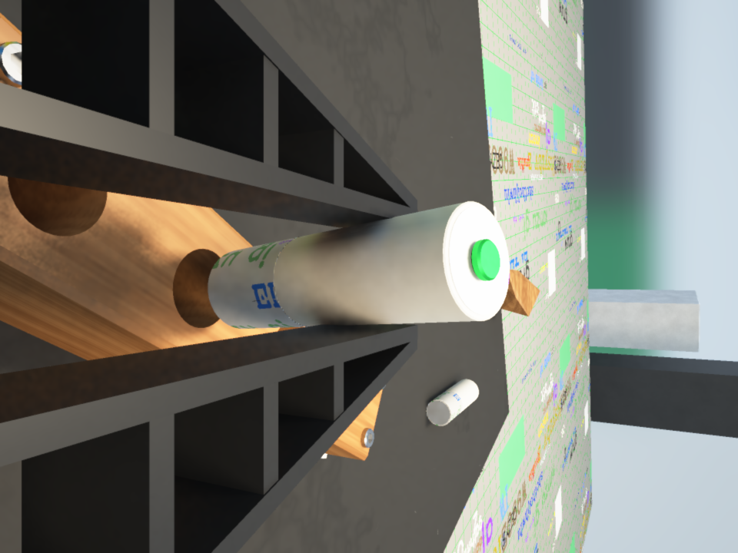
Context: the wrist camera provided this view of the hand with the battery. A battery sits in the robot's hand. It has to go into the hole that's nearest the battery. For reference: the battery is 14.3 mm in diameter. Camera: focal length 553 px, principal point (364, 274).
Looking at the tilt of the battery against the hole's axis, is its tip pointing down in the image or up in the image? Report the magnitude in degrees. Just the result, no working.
4° down
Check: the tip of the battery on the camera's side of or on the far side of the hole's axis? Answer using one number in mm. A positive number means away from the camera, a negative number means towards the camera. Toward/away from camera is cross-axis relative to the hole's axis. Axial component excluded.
1
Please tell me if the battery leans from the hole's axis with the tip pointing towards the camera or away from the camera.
away
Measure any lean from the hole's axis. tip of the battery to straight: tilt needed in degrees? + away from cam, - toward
-16°
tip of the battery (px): (242, 289)
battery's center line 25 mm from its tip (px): (336, 277)
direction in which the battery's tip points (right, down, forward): [-0.72, 0.09, 0.69]
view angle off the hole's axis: 46°
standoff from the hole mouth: 8 mm
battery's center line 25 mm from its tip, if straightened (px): (363, 291)
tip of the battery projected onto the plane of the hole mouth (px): (209, 288)
